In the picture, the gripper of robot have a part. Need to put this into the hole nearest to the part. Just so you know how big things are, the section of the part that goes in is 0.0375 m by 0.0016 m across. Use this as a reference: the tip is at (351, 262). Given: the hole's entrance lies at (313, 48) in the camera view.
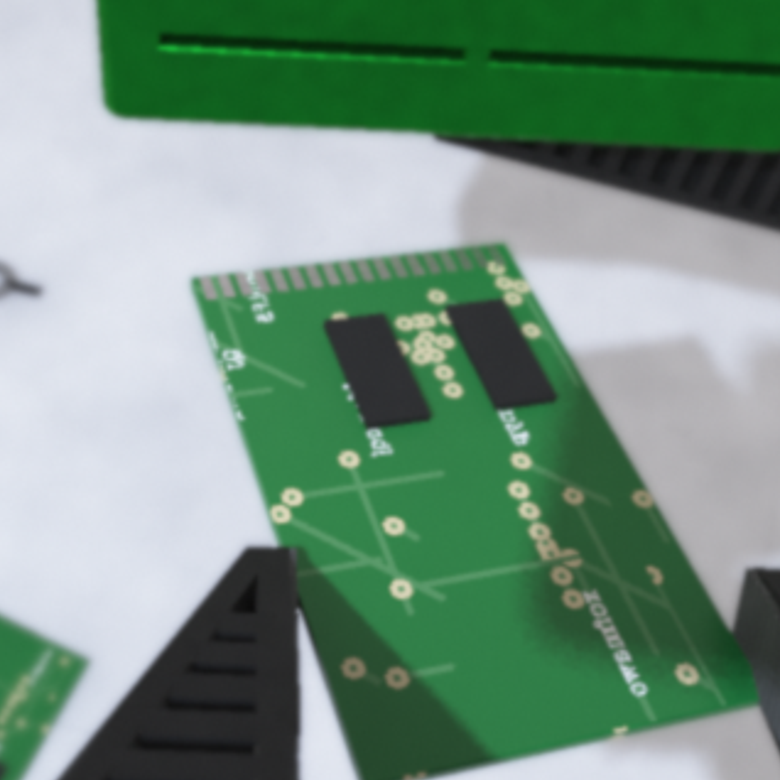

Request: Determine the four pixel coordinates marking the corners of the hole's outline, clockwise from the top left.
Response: (159, 34), (467, 49), (464, 62), (159, 47)

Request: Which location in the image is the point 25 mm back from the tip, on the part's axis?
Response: (427, 428)

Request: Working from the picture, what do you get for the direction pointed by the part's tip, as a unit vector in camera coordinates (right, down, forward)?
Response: [-0.27, -0.73, 0.63]

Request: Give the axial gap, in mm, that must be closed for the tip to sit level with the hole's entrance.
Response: 29.8 mm

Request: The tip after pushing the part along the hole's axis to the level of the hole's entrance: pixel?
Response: (347, 96)

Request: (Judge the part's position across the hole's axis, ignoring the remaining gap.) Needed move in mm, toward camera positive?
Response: 7.4 mm

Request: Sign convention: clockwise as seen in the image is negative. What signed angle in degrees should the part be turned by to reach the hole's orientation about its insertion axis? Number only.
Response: 4

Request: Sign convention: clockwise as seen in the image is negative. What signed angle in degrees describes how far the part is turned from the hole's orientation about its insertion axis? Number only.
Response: -4

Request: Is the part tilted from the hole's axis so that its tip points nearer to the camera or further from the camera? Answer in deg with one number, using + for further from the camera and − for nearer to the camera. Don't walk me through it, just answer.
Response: 1

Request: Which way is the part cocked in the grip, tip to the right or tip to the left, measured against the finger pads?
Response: Left

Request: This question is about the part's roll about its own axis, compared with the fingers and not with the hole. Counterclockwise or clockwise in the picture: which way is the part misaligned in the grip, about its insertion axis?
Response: clockwise

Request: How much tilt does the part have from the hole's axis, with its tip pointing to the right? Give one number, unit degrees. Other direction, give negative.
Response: -17
